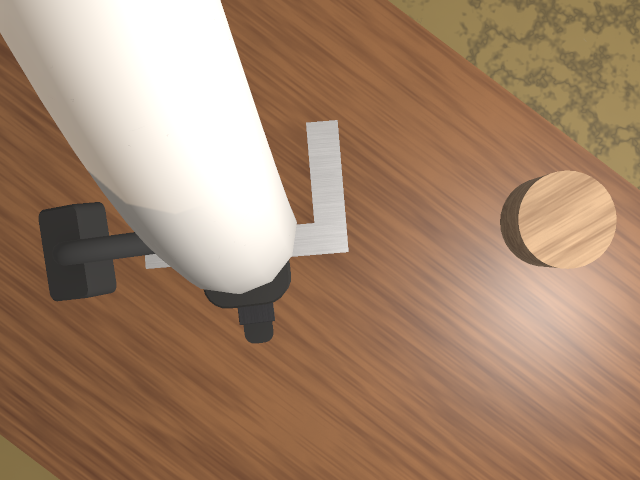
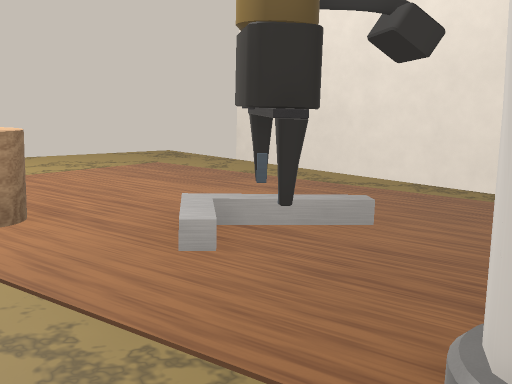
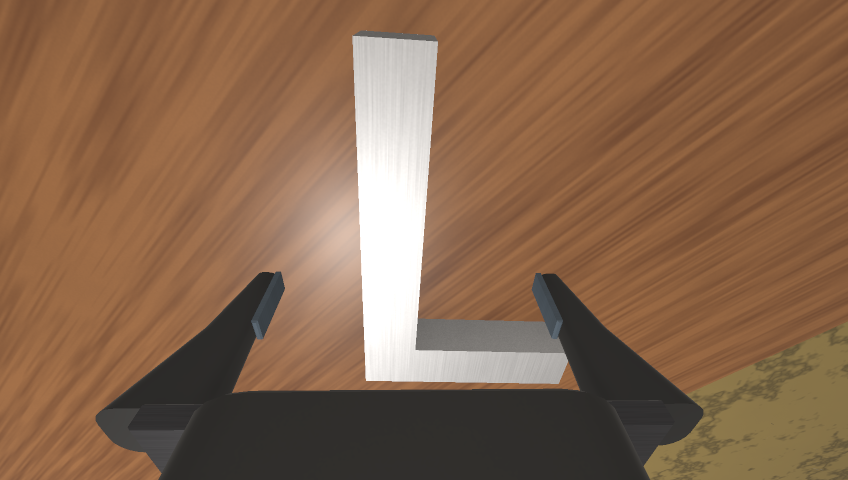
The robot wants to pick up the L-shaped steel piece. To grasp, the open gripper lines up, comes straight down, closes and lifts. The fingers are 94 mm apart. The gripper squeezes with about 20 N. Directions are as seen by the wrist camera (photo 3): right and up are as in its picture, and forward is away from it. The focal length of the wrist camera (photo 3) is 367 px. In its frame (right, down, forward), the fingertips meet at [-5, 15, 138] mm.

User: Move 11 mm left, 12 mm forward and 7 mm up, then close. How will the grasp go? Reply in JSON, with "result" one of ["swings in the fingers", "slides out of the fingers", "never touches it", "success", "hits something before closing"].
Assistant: {"result": "success"}

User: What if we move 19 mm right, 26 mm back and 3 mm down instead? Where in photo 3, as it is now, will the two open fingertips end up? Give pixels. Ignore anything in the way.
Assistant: [311, 298] and [618, 298]

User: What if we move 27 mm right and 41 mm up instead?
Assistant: [355, 168] and [603, 172]
